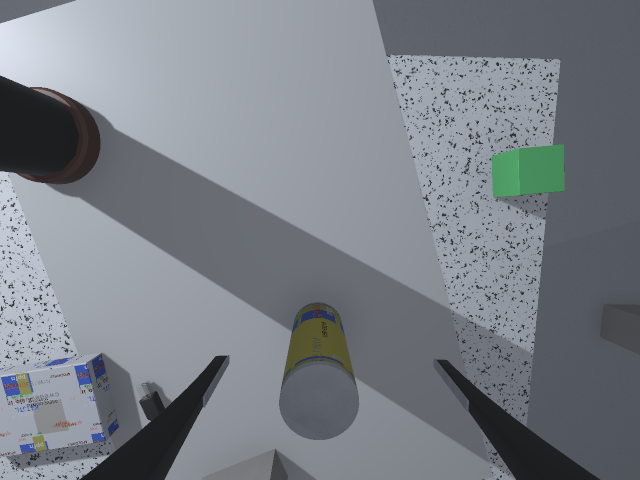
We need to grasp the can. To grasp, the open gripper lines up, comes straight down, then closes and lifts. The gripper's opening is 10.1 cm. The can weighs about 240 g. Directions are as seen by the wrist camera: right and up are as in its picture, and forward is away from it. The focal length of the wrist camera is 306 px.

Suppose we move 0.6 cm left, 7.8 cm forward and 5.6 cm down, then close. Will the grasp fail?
No.

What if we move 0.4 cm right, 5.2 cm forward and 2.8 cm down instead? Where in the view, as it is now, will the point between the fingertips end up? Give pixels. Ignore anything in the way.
(334, 371)

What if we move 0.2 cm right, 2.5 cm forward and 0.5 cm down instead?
(333, 352)
